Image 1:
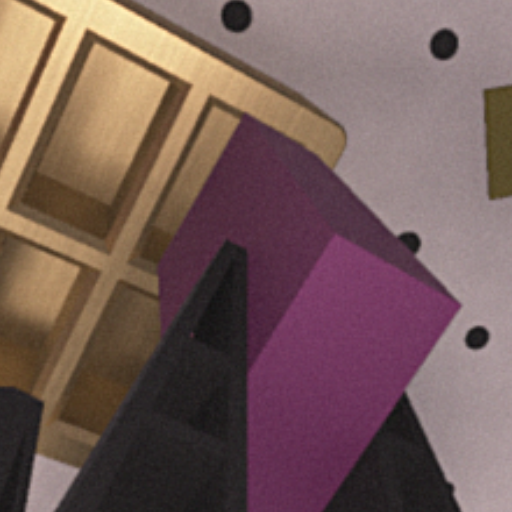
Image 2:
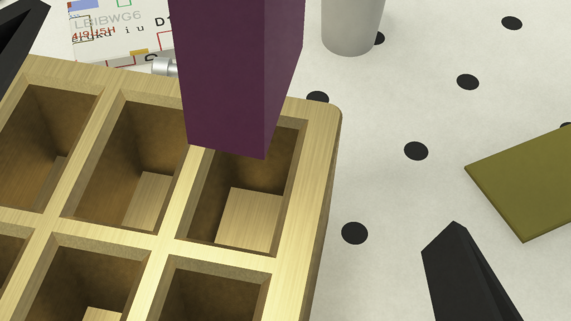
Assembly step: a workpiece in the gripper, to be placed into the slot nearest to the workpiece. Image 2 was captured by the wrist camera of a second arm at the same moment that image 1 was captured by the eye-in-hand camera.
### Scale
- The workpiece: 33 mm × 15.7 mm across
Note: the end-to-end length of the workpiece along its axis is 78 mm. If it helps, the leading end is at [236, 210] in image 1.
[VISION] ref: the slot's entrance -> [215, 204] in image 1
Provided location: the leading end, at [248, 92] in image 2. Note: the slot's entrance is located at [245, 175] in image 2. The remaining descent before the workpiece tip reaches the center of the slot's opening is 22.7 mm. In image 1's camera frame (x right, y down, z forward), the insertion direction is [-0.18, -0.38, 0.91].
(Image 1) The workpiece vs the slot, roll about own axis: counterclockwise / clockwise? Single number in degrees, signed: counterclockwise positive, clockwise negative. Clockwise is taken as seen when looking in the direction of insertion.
-3
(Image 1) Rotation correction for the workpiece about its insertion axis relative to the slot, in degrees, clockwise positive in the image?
-3
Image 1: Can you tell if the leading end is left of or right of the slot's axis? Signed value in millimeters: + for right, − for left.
2
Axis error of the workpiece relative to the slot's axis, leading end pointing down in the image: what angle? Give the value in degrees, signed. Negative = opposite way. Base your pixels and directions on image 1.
0
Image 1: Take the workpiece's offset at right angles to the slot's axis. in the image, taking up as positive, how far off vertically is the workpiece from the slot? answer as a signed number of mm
+5 mm
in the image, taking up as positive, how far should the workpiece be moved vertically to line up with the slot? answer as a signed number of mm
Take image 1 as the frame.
-5 mm
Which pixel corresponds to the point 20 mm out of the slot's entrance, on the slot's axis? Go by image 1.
[223, 230]
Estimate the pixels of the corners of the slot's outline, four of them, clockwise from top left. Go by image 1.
[214, 107], [293, 149], [216, 294], [138, 259]
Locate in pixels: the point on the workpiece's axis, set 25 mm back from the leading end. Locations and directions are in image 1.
[252, 250]
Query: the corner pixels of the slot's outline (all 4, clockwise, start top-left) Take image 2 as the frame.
[226, 112], [299, 124], [268, 248], [185, 232]
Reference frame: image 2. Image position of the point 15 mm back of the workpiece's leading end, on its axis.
[247, 39]
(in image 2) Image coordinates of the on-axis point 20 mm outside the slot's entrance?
[243, 119]
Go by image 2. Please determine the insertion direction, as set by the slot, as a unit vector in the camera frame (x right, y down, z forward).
[-0.02, 0.60, 0.80]
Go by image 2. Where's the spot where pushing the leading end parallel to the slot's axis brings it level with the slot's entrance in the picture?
[250, 158]
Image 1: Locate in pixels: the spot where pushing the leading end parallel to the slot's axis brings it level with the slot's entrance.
[226, 183]
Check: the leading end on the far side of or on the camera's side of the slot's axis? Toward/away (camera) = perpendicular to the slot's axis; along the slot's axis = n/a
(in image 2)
Far side
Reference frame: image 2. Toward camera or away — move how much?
5 mm toward the camera.
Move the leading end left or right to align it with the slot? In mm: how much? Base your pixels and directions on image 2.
1 mm left
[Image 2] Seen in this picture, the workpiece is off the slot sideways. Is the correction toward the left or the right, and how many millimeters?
Toward the left, 1 mm
